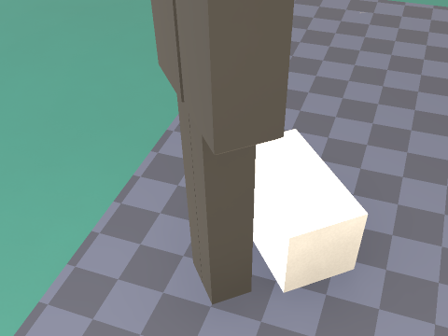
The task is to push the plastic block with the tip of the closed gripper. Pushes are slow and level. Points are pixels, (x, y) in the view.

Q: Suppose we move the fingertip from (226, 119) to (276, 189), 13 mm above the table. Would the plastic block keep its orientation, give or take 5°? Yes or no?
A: Yes
